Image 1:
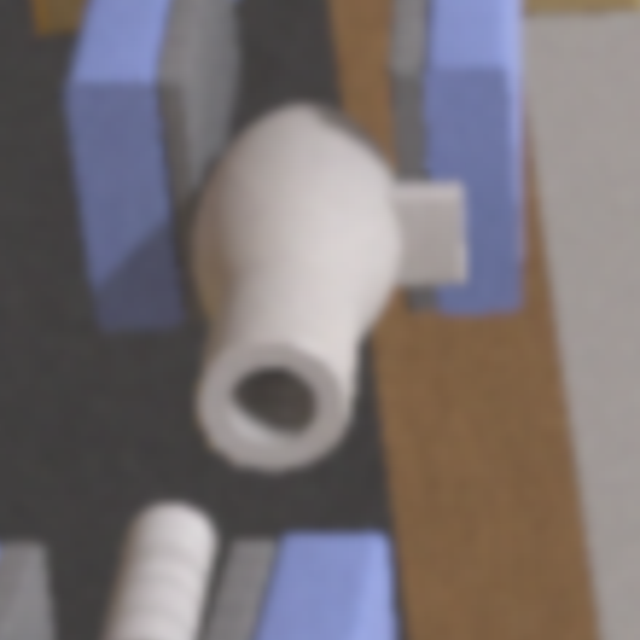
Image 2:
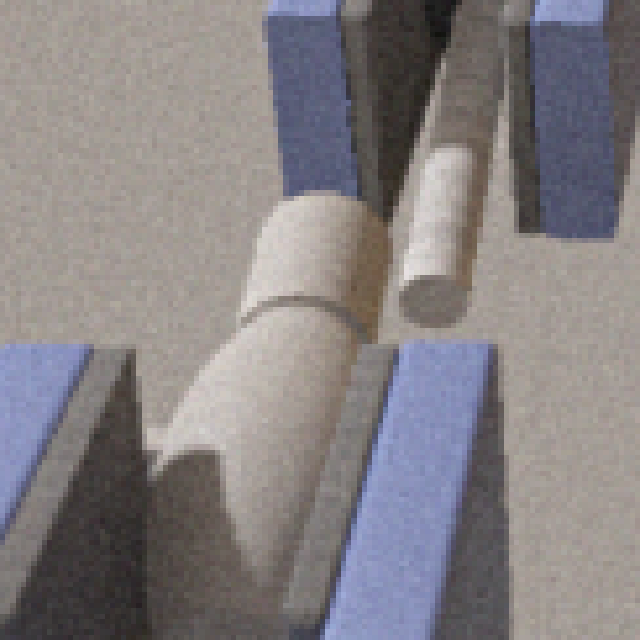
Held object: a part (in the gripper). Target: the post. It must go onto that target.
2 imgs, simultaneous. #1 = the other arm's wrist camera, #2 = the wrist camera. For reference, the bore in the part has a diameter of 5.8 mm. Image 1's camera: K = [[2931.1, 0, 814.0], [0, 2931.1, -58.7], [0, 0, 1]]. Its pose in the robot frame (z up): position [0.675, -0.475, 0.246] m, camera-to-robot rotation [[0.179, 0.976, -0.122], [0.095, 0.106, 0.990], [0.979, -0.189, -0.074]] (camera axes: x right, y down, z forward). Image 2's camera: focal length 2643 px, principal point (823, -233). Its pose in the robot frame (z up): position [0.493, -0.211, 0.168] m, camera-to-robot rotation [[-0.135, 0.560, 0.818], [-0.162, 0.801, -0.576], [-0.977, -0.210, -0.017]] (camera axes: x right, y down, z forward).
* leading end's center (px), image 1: (272, 405)
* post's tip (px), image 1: (170, 542)
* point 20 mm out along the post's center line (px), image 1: (203, 394)
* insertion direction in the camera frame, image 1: [0.09, 0.33, -0.94]
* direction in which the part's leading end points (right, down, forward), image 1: [0.10, 0.34, -0.93]
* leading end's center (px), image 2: (327, 244)
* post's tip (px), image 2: (433, 301)
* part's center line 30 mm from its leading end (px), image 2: (256, 543)
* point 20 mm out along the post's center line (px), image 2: (398, 492)
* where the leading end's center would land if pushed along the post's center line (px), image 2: (334, 218)
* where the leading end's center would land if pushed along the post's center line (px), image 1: (268, 428)
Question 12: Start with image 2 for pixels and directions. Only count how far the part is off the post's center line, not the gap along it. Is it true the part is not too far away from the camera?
Yes
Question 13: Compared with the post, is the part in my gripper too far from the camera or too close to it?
It's too close to the camera.
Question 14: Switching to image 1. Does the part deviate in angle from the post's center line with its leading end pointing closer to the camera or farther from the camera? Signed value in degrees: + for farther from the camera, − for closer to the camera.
0.7
